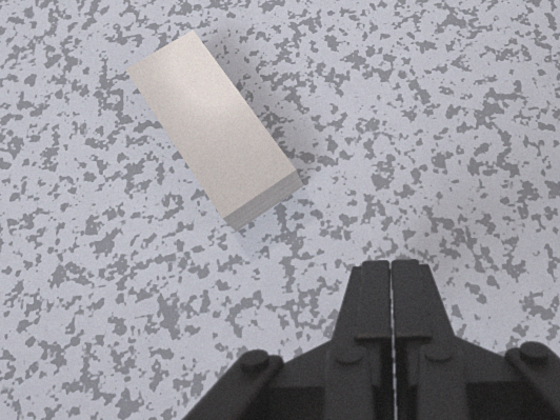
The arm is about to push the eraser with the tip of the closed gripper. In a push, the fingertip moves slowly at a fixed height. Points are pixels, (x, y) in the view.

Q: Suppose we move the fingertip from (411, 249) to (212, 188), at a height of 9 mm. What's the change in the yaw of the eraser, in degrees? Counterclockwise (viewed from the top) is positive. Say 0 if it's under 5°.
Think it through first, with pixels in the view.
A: In the view, it goes mostly left.
The center of mass is at (213, 127).
The push's line passes below the center of mass.
Pushing left, below the center of mass, turns it clockwise.
Answer: -26
